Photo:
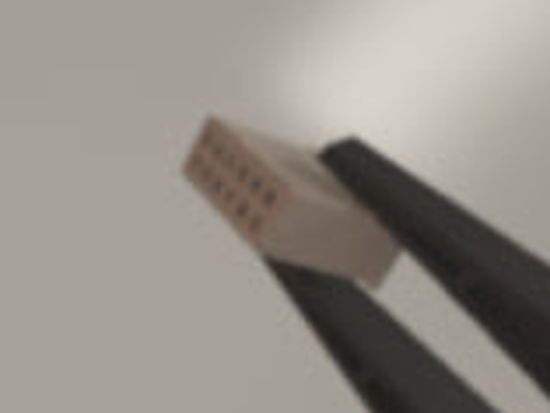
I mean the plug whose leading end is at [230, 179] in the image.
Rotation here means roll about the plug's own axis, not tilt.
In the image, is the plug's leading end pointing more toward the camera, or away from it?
toward
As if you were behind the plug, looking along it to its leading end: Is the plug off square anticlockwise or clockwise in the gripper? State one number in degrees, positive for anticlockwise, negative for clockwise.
-17
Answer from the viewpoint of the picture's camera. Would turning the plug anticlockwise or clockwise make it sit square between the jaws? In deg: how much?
clockwise, 17 deg
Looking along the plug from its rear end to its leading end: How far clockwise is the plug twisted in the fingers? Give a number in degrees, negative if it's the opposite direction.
+17
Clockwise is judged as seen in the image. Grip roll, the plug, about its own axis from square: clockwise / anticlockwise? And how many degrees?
anticlockwise, 17 deg
